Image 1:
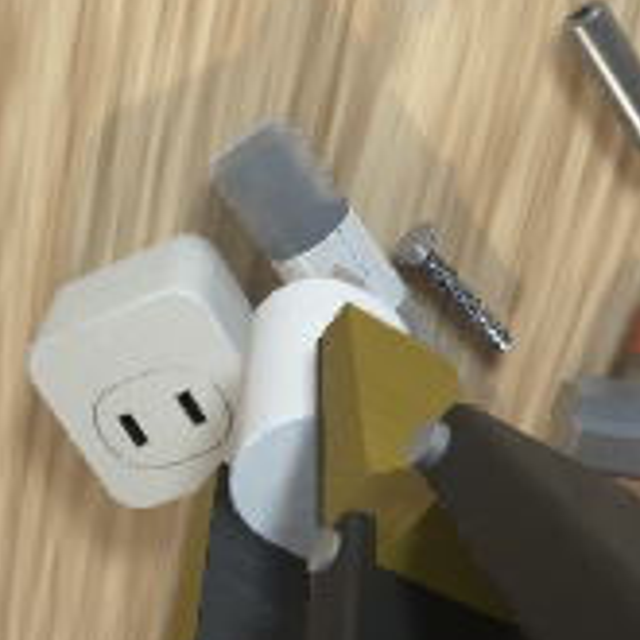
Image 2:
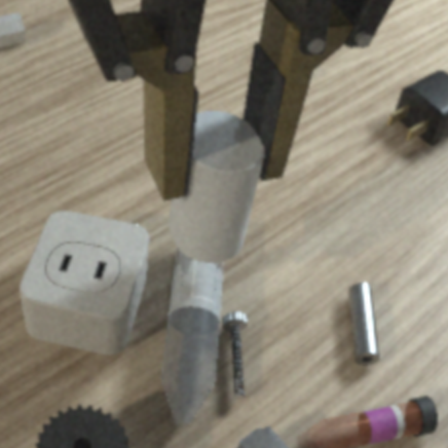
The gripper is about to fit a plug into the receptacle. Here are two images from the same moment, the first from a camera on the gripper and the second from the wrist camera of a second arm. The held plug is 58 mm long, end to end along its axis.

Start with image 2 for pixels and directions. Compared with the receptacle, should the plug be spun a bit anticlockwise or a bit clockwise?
clockwise
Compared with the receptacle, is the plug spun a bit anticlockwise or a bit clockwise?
anticlockwise
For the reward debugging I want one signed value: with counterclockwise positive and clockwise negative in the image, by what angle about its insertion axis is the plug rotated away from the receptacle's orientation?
30.5°
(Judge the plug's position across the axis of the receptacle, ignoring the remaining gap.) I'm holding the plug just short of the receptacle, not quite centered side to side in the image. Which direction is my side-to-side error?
Rightward.
